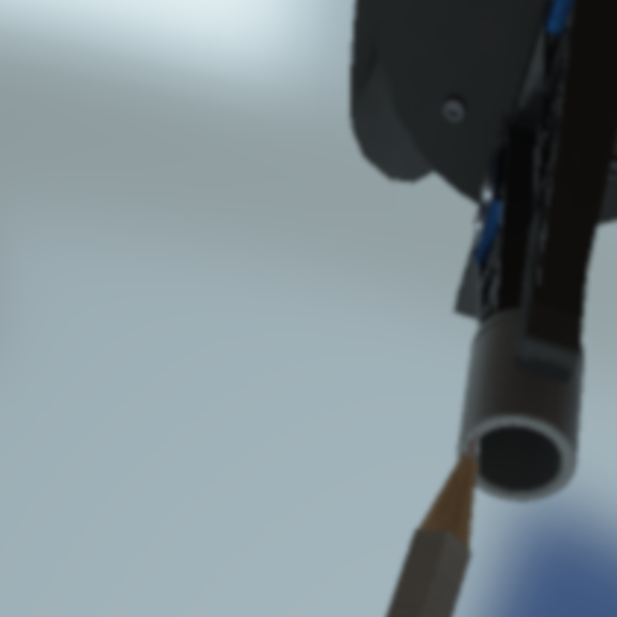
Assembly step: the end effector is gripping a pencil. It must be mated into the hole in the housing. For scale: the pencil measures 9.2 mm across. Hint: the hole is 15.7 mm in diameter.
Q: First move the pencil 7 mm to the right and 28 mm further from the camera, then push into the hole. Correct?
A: Not yet. Tilt the pencil's tail end 8° to the right, pivoting on its leading end. Then make that move, and push it straight in.
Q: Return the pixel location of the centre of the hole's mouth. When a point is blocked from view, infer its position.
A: (516, 461)
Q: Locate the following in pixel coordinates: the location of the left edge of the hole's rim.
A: (471, 455)
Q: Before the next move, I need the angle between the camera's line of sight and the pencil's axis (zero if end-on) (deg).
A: 49°
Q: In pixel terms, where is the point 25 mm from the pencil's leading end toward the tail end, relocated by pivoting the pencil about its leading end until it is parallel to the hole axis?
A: (457, 584)
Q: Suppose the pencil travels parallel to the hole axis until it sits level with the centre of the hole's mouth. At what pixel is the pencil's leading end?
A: (490, 321)
